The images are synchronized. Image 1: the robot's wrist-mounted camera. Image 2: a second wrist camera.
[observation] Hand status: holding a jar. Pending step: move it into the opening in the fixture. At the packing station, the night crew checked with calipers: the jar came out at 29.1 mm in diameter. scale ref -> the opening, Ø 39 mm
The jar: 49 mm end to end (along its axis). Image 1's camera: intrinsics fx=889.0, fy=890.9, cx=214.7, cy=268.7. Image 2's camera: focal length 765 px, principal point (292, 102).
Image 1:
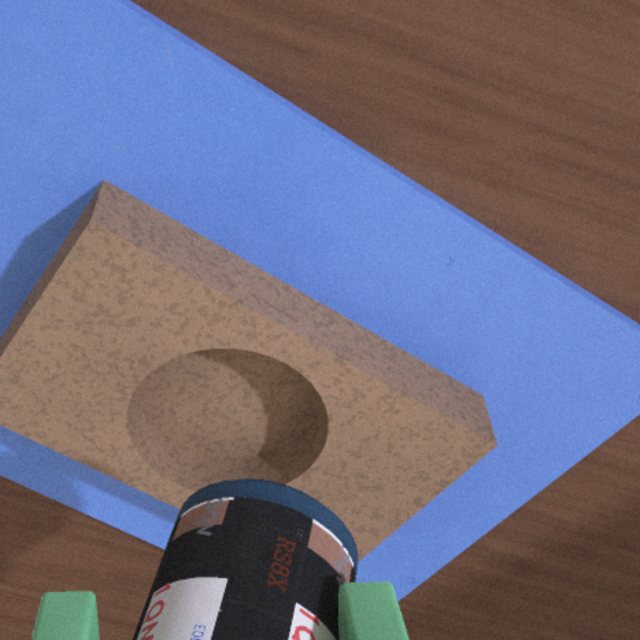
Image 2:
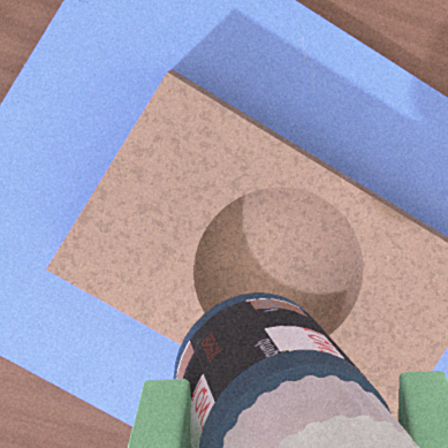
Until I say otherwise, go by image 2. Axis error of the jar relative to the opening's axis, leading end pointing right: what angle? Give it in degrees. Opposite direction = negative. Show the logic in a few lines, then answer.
Leading end at (249, 365)
20 mm back along its center line: (277, 414)
If it were straight, that would be at (253, 419)
The difference has a component of 24.7 px right
At about 6.19 px/mm, that's 24.7 / 6.19 = 4.0 mm
Its tail end leans asin(4.0 / 20) = 12° that way, so its leading end points left
Answer: -12
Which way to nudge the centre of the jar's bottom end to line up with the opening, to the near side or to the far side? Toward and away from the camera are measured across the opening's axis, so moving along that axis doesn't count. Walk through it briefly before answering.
Image 2: leading end at (249, 365), opening at (279, 271)
Image 1: leading end at (268, 534), opening at (227, 426)
Let g be the gap along the axis, d the offset away from image 2's camera, and s the offset to the right in image 2
s ≈ -8.6 mm
In image 2 it looks 15.6 mm out along the axis: 0.32 g + 0.95 d + 0.07 s = 15.6
In image 1 it looks 16.4 mm out along the axis: 0.7 g - 0.71 d + 0.11 s = 16.4
Solving: g = 31.4 mm, d = 6.5 mm
Answer: Near side
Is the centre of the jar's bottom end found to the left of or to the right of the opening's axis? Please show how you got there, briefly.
Leading end at (249, 365), opening at (279, 271)
Gap along the axis ≈ 31.5 mm
Pushed straight in, it lands at (245, 304)
Its miss has a component of 37.8 px left
Scale that way ≈ 4.39 px/mm
Offset = 37.8 / 4.39 = 8.6 mm
Answer: Left
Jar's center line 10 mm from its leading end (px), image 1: (254, 587)
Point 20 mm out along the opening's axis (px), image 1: (222, 507)
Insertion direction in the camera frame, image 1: [0.05, -0.56, 0.83]
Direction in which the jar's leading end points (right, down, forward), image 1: [0.25, -0.56, 0.79]
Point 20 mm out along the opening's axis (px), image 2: (285, 302)
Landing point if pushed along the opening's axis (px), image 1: (268, 398)
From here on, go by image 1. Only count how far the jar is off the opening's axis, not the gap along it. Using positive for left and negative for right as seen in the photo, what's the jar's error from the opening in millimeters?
-7.7 mm
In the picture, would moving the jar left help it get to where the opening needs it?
Yes
